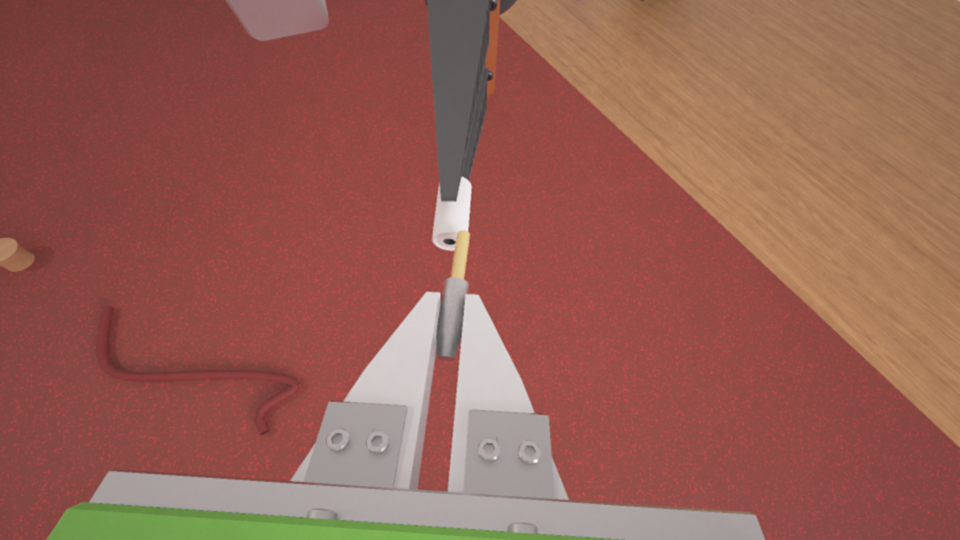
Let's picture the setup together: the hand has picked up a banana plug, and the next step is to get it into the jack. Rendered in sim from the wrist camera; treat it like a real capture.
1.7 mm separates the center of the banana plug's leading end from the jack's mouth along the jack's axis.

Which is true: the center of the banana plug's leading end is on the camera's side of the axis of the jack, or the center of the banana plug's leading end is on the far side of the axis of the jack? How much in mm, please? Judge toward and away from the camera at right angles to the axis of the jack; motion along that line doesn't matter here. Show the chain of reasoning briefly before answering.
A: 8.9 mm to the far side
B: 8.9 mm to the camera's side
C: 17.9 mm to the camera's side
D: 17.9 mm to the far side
Tip at (463, 232), jack at (449, 241)
Gap along the axis ≈ 1.7 mm
Pushed straight in, it lands at (464, 228)
Its miss has a component of 15.0 px towards the camera
Scale that way ≈ 1.69 px/mm
Offset = 15.0 / 1.69 = 8.9 mm
So: B
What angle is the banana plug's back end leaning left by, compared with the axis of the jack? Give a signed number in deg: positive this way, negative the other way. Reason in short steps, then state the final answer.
Tip at (463, 232)
30 mm back along its center line: (450, 321)
If it were straight, that would be at (456, 322)
The difference has a component of 5.4 px left
At about 3.58 px/mm, that's 5.4 / 3.58 = 1.5 mm
Its back end leans asin(1.5 / 30) = 3° that way, so its tip points right
So: 3
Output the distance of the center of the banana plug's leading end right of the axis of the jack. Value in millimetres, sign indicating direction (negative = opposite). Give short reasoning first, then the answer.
Tip at (463, 232), jack at (449, 241)
Gap along the axis ≈ 1.7 mm
Pushed straight in, it lands at (464, 228)
Its miss has a component of 13.3 px right
Scale that way ≈ 3.06 px/mm
Offset = 13.3 / 3.06 = 4.3 mm
So: 4.3
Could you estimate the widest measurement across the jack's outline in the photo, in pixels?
13
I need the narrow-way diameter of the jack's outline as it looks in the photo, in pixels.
7
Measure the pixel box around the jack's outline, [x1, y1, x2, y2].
[443, 238, 455, 245]
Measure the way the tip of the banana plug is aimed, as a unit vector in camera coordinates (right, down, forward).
[0.11, -0.89, 0.45]
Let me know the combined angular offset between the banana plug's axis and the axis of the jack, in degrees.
3
